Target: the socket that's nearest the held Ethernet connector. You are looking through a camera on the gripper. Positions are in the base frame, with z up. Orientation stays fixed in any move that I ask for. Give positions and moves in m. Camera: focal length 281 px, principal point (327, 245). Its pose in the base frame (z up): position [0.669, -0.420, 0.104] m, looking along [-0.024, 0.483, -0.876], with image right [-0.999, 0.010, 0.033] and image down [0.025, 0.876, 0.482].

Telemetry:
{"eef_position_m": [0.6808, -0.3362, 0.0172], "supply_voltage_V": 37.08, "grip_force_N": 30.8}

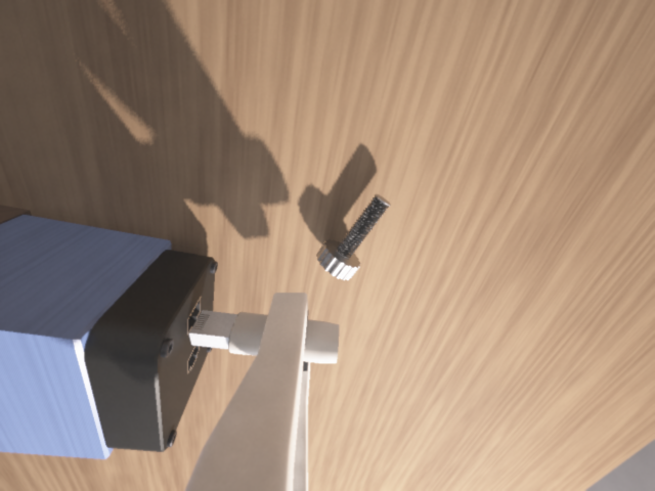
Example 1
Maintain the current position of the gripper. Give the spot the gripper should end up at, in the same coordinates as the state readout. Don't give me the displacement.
[0.6808, -0.3362, 0.0172]
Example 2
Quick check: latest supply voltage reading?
37.08 V
